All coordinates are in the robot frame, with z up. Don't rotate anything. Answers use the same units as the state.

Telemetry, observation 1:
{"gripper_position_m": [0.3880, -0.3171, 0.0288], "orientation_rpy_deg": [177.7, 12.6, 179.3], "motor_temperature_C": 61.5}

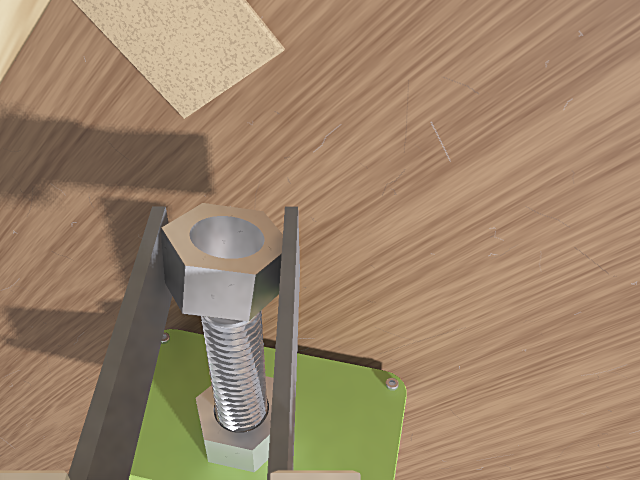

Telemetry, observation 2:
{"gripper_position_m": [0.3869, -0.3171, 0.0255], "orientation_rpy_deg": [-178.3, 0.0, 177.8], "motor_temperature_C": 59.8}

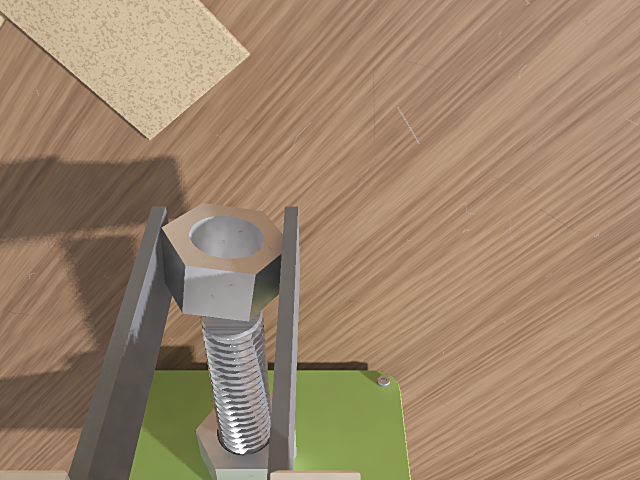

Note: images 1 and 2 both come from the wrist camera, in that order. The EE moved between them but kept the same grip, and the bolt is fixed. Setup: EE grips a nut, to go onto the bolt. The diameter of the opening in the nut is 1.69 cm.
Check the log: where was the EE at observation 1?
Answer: [0.3880, -0.3171, 0.0288]
